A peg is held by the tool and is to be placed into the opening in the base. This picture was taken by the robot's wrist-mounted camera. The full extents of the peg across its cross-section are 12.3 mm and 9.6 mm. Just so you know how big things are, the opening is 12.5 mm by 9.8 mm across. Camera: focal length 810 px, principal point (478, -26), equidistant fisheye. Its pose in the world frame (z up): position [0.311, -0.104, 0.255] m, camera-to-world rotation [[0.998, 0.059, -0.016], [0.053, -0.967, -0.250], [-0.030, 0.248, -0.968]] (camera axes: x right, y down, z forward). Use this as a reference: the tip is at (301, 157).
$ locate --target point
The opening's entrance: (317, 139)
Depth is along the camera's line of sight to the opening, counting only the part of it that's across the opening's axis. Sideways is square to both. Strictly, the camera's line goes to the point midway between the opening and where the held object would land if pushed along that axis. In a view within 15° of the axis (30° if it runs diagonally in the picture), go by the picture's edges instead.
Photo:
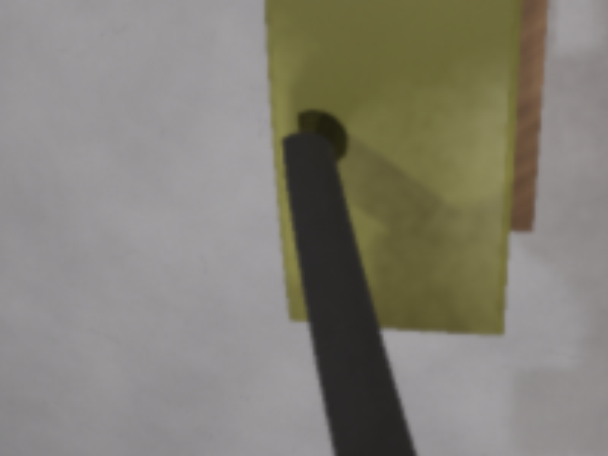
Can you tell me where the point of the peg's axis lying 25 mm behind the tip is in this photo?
(318, 246)
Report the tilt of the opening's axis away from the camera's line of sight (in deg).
29
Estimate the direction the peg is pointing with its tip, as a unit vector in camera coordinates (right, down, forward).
[-0.28, -0.37, 0.89]
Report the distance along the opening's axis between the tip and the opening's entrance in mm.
9.4 mm
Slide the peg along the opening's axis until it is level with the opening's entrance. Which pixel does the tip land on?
(312, 135)
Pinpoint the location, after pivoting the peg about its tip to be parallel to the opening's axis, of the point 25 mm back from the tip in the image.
(266, 230)
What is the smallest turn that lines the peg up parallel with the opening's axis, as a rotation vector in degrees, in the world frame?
[-7, -19, 0]
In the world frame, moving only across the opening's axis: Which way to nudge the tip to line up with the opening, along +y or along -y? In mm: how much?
0.8 mm -y
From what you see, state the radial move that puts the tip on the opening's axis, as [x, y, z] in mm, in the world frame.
[0.8, -0.8, 0.0]
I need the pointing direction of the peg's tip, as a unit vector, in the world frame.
[-0.32, 0.12, -0.94]
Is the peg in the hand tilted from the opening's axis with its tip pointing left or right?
left
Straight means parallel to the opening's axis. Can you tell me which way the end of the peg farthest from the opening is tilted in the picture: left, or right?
Right
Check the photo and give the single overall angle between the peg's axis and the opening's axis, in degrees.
20
